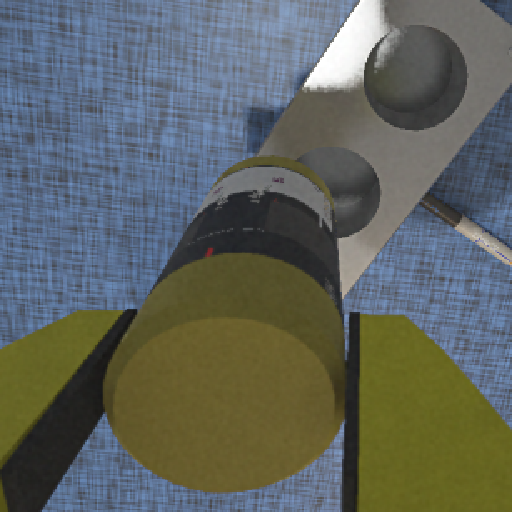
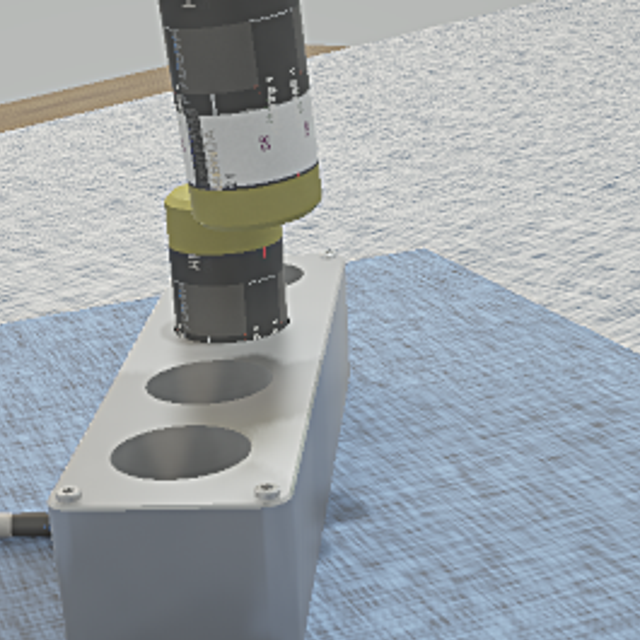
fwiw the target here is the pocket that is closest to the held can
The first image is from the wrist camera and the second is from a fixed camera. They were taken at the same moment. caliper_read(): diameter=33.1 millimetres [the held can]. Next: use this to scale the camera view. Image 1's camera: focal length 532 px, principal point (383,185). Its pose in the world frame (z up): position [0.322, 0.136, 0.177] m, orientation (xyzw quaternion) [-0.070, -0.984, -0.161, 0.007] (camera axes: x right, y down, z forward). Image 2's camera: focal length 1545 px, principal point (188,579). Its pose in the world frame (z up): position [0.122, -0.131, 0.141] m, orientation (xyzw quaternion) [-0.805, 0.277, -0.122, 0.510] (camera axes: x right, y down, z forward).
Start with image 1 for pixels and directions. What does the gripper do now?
Swing the held can's rear end 4° left, pivoting on its leading end. Shift the held can 15 mm right and 6 mm away from the camera. Then push it straight in.
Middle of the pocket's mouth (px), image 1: (331,194)
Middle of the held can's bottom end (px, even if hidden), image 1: (271,214)
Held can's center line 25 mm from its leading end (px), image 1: (262,256)
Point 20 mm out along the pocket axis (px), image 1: (328,215)
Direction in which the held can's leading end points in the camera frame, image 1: [-0.11, -0.32, 0.94]
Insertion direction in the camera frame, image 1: [-0.04, -0.32, 0.95]
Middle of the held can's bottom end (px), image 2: (258,213)
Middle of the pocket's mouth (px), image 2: (208,381)
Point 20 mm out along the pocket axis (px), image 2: (202,309)
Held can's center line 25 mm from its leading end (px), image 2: (244,113)
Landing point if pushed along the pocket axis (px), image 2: (269,380)
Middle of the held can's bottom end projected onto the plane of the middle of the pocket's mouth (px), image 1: (293,166)
